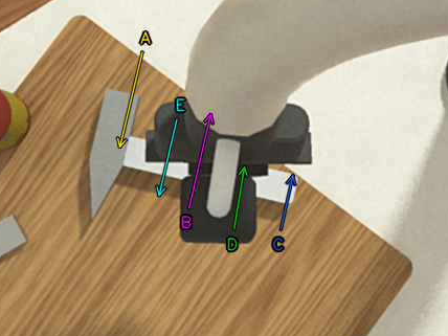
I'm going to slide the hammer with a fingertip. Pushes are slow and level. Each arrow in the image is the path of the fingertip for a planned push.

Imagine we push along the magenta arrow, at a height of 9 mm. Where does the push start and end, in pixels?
From [188, 208] to [210, 114]

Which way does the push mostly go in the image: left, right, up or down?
up

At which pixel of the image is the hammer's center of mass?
[119, 145]

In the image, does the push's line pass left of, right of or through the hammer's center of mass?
Right of it

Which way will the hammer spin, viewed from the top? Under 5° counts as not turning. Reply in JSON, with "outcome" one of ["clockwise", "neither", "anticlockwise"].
{"outcome": "anticlockwise"}
